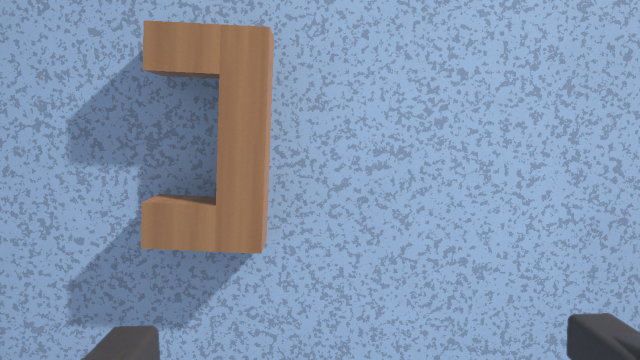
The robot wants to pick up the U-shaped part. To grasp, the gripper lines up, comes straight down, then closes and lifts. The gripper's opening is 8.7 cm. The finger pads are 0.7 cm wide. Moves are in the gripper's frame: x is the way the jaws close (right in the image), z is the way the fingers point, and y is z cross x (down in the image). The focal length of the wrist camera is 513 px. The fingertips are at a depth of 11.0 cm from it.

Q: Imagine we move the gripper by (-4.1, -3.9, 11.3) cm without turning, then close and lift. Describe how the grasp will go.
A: It's held firmly, and lifts cleanly.

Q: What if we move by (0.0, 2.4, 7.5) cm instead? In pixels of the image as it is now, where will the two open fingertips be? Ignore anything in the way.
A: (224, 320) and (463, 313)

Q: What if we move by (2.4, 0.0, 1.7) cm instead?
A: (277, 315) and (628, 305)

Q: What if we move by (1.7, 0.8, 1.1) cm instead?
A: (247, 358) and (612, 347)

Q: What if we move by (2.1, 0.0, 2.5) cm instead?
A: (268, 303) and (597, 294)
